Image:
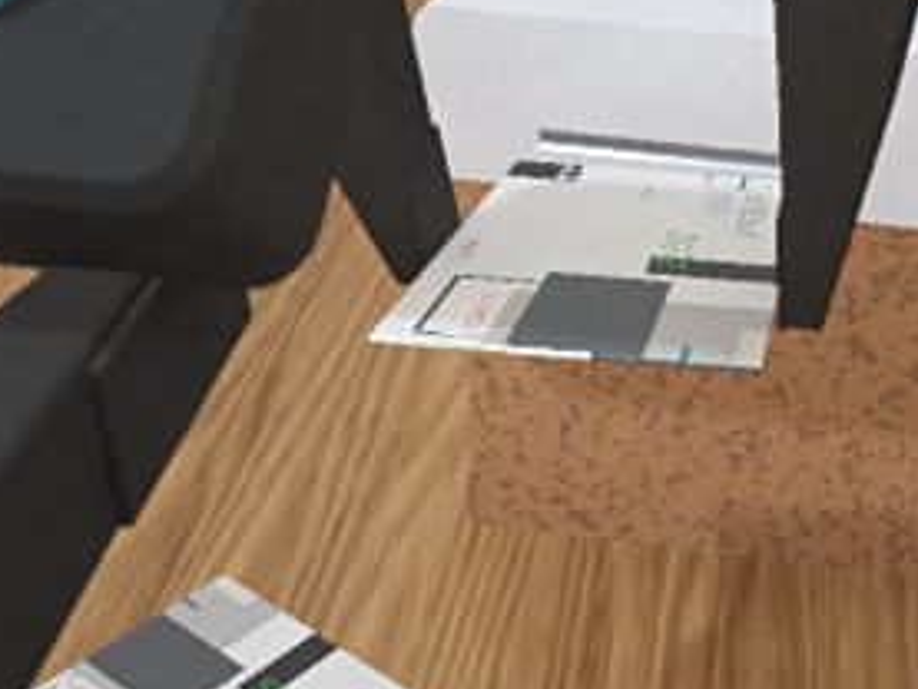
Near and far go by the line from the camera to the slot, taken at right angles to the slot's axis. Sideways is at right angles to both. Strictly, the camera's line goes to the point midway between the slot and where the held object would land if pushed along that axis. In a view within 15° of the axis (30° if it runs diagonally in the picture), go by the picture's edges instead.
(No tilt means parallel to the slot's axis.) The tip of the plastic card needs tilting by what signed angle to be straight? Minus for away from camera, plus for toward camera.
+9°
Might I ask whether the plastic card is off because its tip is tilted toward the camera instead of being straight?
No
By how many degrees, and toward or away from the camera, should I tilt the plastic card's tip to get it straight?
9 degrees, toward the camera.
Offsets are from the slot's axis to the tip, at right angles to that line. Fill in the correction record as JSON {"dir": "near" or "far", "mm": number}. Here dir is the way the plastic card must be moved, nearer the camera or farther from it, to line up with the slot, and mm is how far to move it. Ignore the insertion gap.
{"dir": "far", "mm": 3.7}
